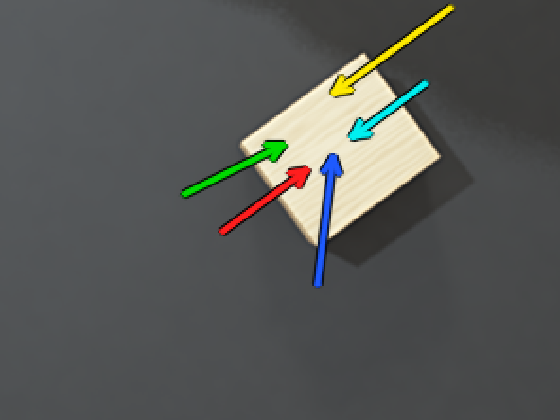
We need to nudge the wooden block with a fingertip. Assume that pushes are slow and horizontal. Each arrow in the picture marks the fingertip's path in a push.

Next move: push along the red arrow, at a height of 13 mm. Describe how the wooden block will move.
It slides along with almost no turn.
